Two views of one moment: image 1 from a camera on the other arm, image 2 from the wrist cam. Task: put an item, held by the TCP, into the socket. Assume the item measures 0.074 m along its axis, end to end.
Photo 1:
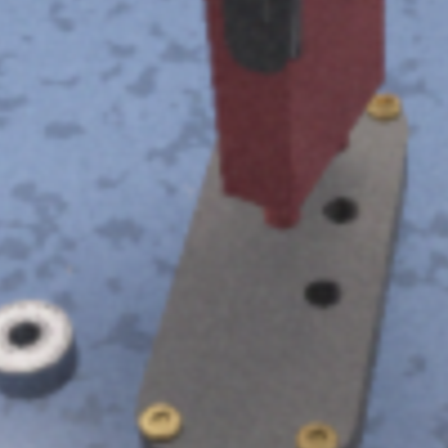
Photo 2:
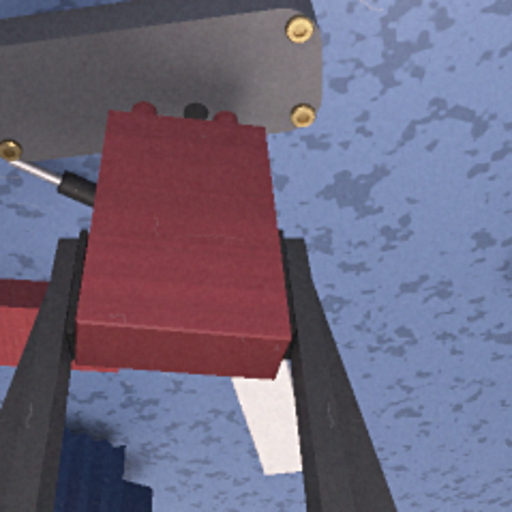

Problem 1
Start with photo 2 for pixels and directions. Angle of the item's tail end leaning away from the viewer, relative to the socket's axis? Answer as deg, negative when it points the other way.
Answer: 0.0

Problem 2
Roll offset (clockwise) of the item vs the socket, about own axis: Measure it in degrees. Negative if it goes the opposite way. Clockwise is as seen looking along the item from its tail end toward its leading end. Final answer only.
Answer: 15.7

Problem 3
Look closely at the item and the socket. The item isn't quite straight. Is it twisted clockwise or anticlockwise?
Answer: clockwise

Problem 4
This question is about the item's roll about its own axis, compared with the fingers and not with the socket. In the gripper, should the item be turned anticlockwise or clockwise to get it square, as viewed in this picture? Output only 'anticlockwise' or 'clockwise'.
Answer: anticlockwise

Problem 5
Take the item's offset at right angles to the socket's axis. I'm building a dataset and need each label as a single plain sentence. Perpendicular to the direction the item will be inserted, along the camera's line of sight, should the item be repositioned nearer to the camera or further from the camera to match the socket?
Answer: It should be repositioned further from the camera.

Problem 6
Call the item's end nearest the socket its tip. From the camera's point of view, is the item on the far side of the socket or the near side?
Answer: The near side

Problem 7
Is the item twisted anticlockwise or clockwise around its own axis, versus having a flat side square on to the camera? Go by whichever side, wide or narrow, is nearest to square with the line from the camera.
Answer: clockwise
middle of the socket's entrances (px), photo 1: (332, 251)
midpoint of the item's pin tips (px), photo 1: (308, 181)
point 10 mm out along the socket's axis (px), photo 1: (331, 211)
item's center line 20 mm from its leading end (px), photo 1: (304, 93)
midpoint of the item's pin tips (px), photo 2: (184, 115)
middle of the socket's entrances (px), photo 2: (157, 117)
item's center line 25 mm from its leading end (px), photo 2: (183, 178)
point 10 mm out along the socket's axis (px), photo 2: (156, 140)
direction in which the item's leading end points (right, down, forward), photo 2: [0.01, -0.70, 0.71]
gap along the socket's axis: 0.86 cm
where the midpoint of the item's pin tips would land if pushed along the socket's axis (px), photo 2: (185, 96)
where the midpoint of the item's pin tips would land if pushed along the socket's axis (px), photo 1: (309, 215)
